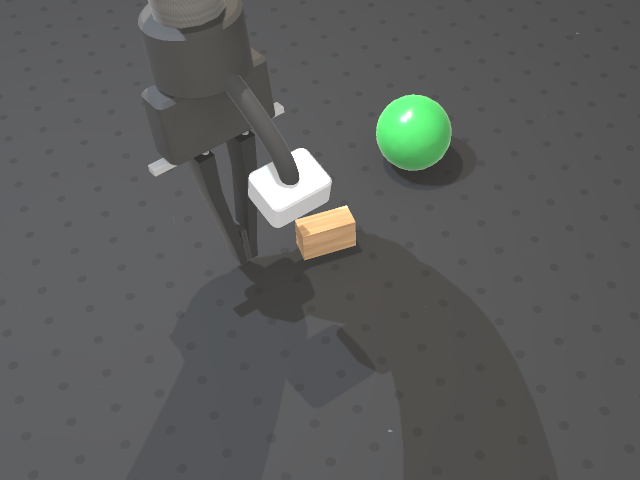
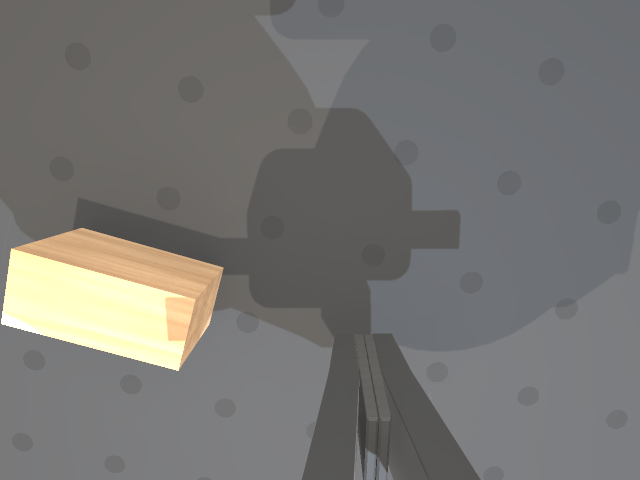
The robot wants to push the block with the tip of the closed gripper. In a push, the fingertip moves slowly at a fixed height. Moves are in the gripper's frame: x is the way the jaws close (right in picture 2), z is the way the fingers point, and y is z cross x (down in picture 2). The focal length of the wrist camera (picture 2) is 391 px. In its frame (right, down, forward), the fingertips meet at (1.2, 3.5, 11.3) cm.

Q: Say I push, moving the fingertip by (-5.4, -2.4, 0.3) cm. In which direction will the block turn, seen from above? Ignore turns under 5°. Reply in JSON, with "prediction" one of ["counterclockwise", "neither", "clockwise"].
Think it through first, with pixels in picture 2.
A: The push goes from (362, 362) to (167, 282).
In picture 2, it goes mostly left.
The center of mass is at (125, 292). Projected to the push's height, it's at (120, 295).
The push's line passes above the center of mass.
Pushing left, above the center of mass, turns it counterclockwise.
Answer: {"prediction": "counterclockwise"}
